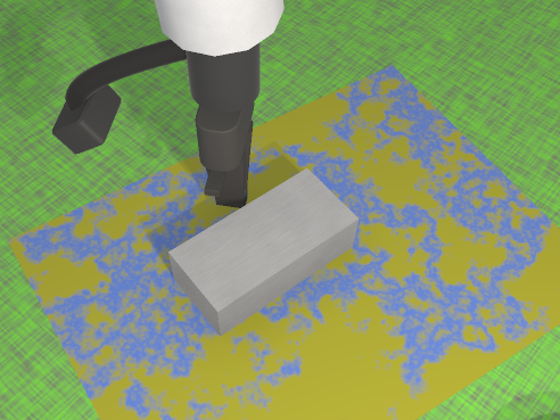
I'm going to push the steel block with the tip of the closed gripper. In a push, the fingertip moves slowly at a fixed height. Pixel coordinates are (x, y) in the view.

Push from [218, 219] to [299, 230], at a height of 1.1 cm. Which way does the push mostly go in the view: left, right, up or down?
right

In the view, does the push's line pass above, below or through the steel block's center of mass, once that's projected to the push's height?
Above it

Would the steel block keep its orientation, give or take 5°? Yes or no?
No
